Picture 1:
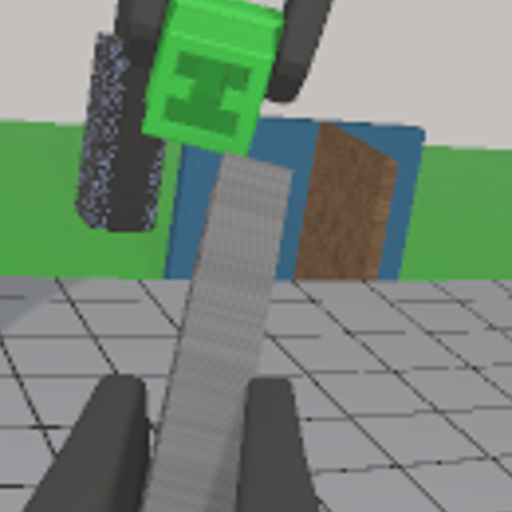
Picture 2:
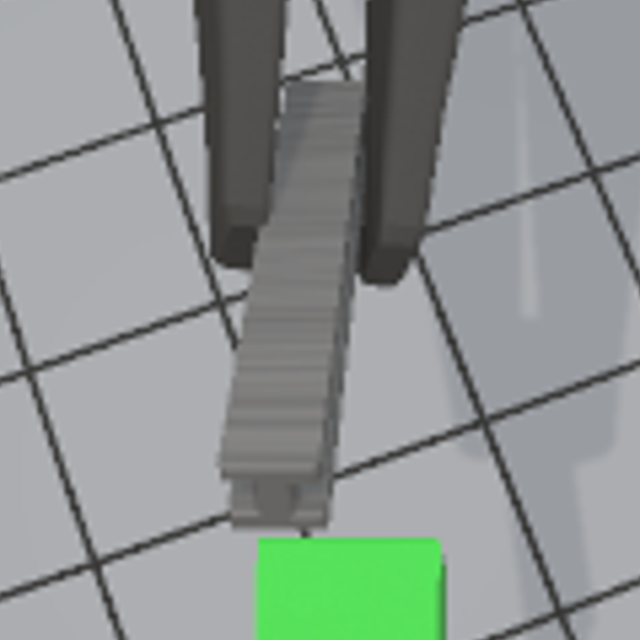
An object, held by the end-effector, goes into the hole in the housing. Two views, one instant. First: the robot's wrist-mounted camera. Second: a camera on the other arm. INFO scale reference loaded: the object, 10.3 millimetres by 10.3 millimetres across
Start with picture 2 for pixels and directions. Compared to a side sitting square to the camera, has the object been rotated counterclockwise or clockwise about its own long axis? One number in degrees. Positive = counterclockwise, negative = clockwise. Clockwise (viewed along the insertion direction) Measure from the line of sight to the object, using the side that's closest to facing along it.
-12

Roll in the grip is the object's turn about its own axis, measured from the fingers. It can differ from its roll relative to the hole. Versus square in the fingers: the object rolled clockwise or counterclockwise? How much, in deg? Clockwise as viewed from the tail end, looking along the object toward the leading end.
clockwise, 15 degrees

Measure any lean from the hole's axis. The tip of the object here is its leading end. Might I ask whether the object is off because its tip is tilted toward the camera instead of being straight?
Yes

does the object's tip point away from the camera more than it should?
no

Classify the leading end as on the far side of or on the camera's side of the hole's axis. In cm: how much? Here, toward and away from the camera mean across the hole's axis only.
far side, 1.00 cm
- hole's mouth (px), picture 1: (206, 96)
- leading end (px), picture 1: (251, 180)
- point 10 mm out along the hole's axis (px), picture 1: (203, 113)
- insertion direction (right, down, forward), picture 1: [-0.02, -0.23, 0.97]
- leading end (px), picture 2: (273, 500)
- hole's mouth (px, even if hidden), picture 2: (356, 552)
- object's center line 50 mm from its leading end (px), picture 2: (316, 196)
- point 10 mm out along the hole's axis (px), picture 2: (358, 450)
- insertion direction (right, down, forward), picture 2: [0.00, 0.94, -0.33]
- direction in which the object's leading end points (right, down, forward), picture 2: [-0.01, 0.65, -0.76]
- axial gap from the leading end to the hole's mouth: 0.68 cm
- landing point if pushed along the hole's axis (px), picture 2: (271, 566)
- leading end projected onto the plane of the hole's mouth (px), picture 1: (251, 166)
